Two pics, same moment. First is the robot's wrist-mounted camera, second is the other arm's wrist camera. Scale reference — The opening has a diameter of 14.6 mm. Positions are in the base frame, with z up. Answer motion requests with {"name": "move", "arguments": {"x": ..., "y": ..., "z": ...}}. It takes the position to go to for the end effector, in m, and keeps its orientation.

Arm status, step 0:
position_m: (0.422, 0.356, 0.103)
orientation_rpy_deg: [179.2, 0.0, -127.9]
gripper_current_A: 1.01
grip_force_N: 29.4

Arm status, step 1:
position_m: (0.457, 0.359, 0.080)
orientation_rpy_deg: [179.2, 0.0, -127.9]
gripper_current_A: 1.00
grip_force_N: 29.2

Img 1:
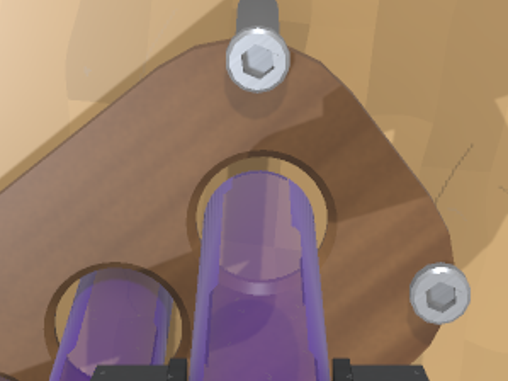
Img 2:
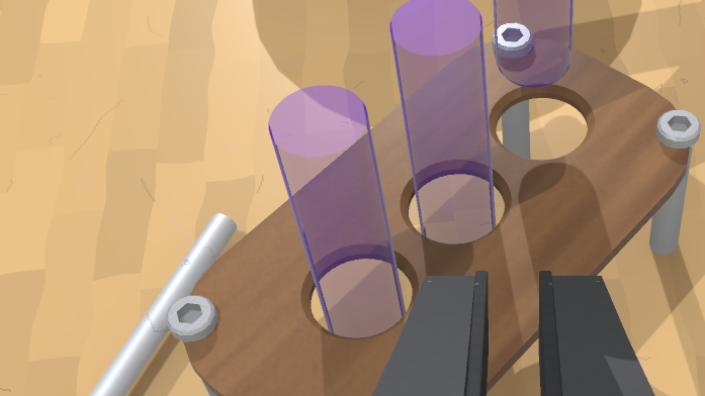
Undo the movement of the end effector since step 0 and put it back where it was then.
{"name": "move", "arguments": {"x": 0.422, "y": 0.356, "z": 0.103}}

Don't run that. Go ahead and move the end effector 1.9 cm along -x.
{"name": "move", "arguments": {"x": 0.438, "y": 0.359, "z": 0.080}}
